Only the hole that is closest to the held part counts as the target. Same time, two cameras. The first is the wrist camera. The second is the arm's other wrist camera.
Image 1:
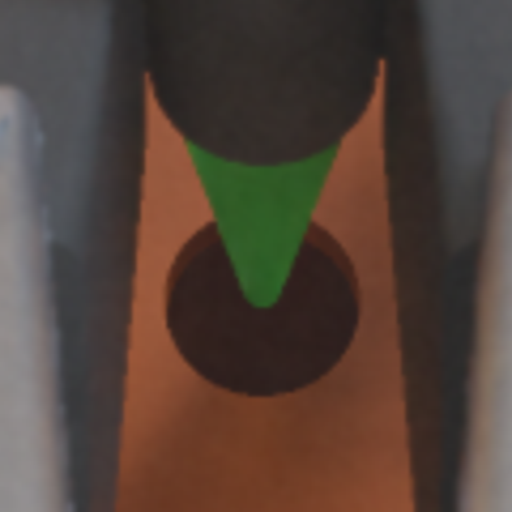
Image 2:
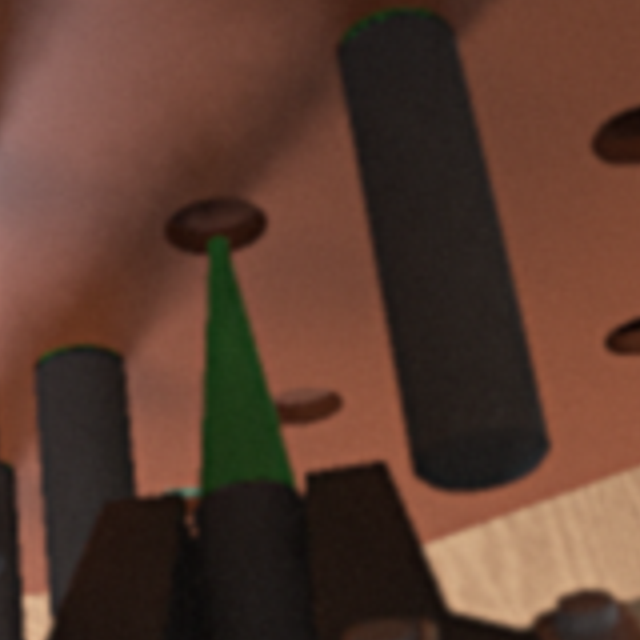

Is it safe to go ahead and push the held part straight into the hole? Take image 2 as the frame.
Yes. It's lined up and straight, so guide it straight in.
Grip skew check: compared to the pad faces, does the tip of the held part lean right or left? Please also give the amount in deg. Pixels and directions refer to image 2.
0.2° right
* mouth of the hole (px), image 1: (262, 300)
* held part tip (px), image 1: (262, 290)
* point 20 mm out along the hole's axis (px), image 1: (261, 175)
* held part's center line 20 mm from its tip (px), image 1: (263, 162)
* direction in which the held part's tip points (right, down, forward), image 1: [0.00, 0.56, 0.83]
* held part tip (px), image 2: (217, 241)
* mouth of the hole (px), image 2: (216, 227)
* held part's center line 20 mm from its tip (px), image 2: (235, 393)
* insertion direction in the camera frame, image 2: [-0.12, -0.88, 0.46]
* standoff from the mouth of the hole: 2.1 mm
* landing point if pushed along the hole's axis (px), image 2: (215, 227)
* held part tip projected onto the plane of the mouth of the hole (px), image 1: (262, 302)
